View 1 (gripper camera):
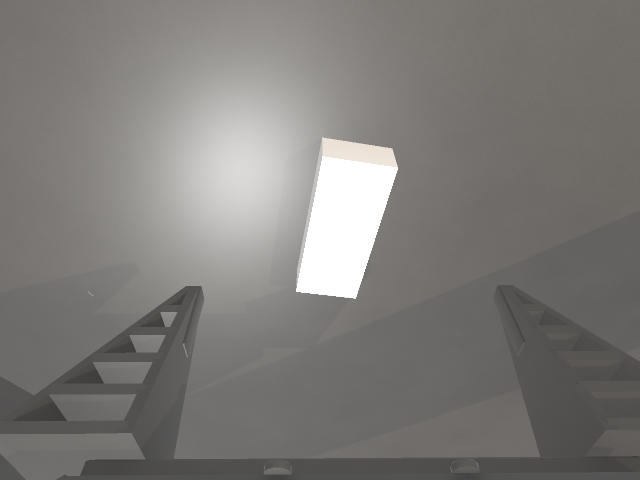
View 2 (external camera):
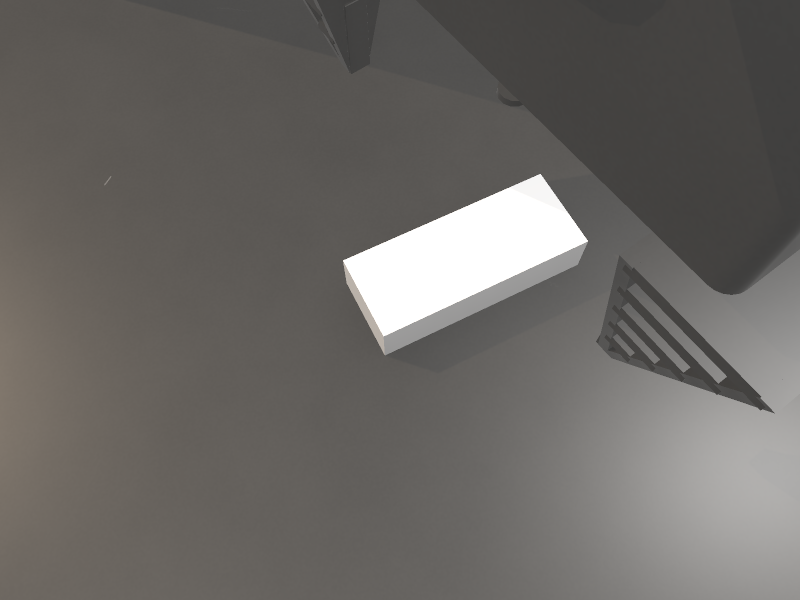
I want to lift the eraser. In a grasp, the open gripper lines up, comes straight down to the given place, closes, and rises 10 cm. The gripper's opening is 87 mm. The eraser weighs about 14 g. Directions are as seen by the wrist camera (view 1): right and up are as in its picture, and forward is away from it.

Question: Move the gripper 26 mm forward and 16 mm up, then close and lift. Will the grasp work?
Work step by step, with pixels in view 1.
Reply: Open fingertips: (222, 238) and (466, 238)
Their height above the table: 9 mm
Way in: clear.
The fingers overlap it by 4 mm from their tips.
Width at the pads: 23 mm
Once gripped, the pads press on it about 10° from head-on.
Weight: about 14 g
Center of mass: (340, 225), 4 mm horizontally from the middle of where it's gripped
The pads can hold that.
Answer: Yes

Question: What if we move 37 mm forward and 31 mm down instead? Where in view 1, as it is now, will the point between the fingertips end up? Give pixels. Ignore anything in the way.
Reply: (342, 361)
